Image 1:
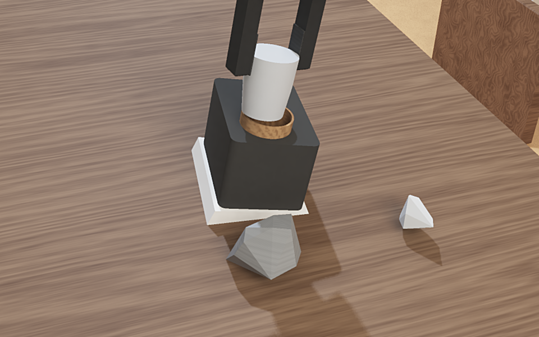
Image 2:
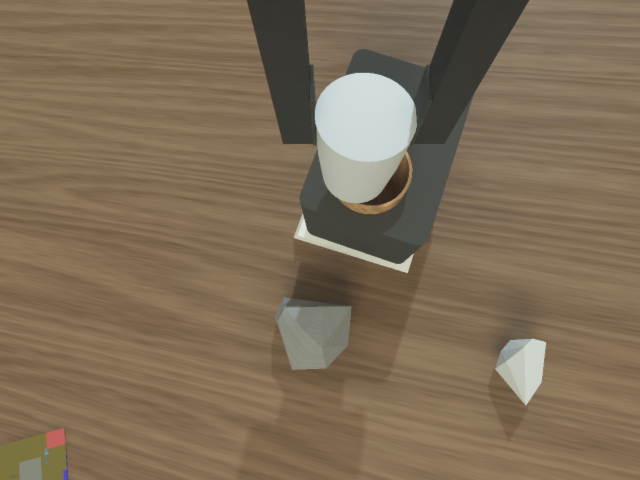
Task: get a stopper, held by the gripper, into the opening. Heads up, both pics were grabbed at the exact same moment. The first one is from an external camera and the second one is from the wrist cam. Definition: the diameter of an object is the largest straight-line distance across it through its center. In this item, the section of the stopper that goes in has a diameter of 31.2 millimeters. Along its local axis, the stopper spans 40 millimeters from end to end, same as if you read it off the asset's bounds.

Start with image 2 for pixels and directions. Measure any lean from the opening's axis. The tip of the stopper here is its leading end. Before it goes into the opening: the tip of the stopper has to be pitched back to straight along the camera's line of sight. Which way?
Away from the lens

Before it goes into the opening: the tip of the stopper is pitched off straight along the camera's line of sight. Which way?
Toward the lens

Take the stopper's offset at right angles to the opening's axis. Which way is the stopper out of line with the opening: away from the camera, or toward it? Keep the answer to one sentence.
It is out of line toward the camera.

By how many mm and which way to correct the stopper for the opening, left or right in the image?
6.4 mm right

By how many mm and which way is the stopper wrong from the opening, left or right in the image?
6.4 mm left

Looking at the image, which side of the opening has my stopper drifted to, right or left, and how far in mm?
Left, 6.4 mm
